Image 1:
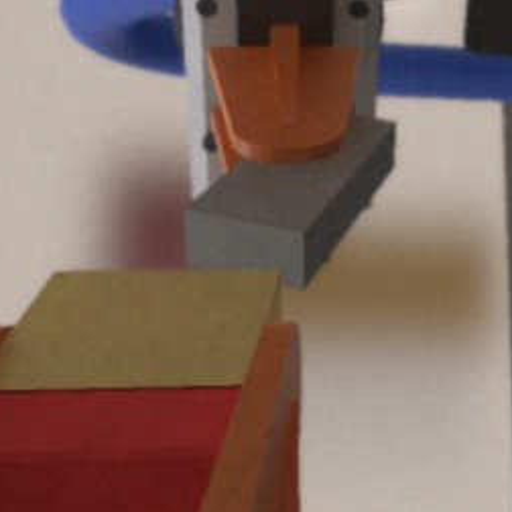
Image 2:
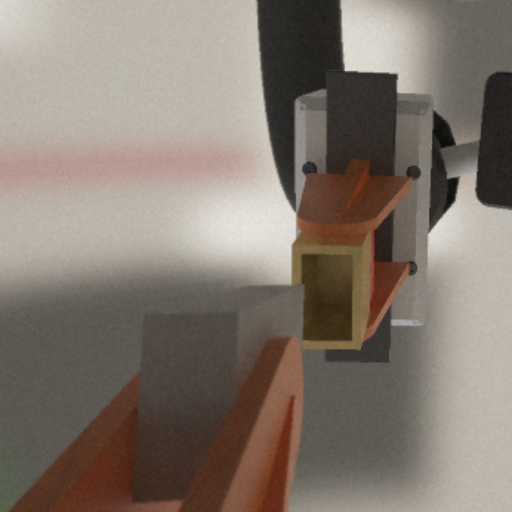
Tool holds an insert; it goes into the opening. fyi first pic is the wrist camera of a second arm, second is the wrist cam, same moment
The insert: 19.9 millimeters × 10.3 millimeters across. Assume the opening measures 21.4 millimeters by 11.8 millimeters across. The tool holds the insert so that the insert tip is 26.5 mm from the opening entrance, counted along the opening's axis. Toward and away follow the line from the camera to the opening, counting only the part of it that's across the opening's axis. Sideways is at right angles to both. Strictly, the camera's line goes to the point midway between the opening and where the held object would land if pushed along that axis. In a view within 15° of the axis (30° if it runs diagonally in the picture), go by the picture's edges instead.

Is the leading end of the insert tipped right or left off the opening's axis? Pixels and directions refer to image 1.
Left
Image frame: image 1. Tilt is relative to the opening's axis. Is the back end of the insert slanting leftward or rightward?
It slants rightward.
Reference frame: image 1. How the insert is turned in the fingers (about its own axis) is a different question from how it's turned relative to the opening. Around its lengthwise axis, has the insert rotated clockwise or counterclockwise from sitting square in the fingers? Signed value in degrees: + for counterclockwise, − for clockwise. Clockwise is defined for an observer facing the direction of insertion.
0
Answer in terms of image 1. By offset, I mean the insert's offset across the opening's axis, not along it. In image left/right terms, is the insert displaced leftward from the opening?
No
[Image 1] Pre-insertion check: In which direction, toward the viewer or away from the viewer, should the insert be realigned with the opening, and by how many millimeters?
Toward the viewer, 3.3 mm
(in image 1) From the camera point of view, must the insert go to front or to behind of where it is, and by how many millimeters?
To front, 3.3 mm
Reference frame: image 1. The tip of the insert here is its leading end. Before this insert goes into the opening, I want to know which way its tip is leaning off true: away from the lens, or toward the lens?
Away from the lens
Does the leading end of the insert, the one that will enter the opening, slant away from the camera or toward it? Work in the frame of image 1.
away
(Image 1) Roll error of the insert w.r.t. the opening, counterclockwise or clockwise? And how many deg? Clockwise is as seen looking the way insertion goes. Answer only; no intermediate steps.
Counterclockwise, 2°
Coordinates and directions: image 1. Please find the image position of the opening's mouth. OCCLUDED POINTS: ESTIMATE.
[174, 328]
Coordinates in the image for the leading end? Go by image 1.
[243, 249]
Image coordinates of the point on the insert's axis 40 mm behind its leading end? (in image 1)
[341, 144]
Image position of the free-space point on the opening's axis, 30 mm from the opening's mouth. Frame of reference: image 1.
[224, 210]
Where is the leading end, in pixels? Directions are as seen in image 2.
[274, 339]
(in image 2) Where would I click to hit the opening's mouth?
[326, 298]
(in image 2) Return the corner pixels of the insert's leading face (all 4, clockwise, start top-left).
[247, 285], [304, 284], [301, 394], [243, 396]
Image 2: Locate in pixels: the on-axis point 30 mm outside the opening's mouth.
[296, 366]
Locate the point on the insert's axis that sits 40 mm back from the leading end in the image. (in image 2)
[199, 395]
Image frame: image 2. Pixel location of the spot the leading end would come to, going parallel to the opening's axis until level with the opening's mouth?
[305, 283]
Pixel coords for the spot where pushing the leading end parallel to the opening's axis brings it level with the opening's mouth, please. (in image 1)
[205, 361]
